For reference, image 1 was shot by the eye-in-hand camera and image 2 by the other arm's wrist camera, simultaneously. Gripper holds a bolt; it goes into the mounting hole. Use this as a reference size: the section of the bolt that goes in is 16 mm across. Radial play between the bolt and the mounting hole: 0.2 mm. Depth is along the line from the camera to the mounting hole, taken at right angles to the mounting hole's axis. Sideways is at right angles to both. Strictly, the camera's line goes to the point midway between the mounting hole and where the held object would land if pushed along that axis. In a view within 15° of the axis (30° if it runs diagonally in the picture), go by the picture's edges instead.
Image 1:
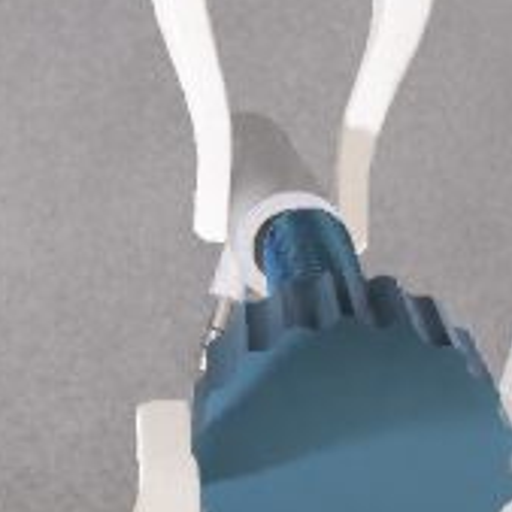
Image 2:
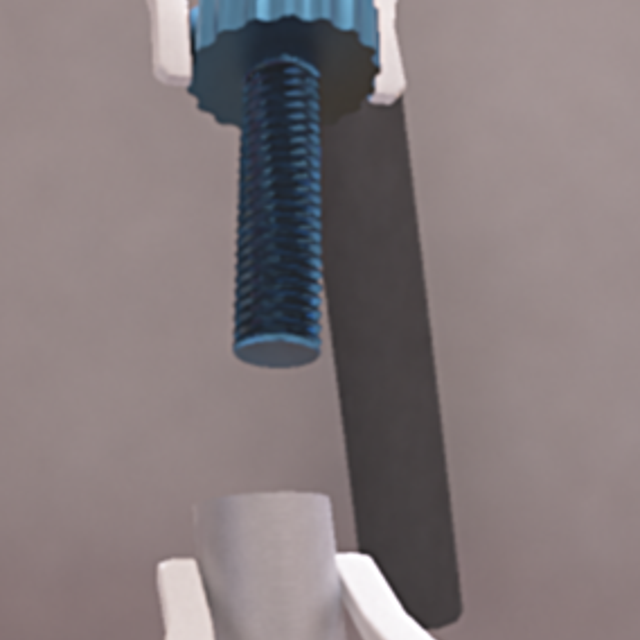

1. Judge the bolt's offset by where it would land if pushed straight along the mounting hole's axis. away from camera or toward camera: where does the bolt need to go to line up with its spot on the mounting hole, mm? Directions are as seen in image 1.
away from camera, 9.3 mm
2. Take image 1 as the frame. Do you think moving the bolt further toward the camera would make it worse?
Yes
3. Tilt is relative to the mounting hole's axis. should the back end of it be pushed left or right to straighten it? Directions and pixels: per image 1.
right
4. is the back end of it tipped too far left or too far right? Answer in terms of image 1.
left
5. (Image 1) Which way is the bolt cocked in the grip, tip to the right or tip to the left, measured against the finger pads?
right
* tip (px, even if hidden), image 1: (307, 246)
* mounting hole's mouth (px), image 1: (292, 247)
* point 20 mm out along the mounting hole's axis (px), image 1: (313, 286)
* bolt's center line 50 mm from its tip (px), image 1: (334, 377)
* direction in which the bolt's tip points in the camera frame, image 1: [0.08, -0.22, 0.97]
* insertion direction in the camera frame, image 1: [-0.05, -0.21, 0.98]
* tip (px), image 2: (276, 355)
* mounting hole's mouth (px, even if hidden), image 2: (260, 503)
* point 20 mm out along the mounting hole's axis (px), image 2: (249, 392)
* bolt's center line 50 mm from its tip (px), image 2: (280, 116)
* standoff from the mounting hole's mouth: 24.3 mm
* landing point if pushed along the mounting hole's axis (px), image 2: (291, 494)
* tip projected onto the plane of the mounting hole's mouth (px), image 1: (283, 203)
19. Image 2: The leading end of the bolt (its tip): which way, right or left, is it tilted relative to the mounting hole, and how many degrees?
Left, 6.7°
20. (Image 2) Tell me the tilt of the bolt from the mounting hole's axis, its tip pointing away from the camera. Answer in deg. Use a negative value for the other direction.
-2.7
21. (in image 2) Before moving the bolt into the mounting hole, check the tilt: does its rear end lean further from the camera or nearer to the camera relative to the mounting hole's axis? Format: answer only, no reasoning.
further
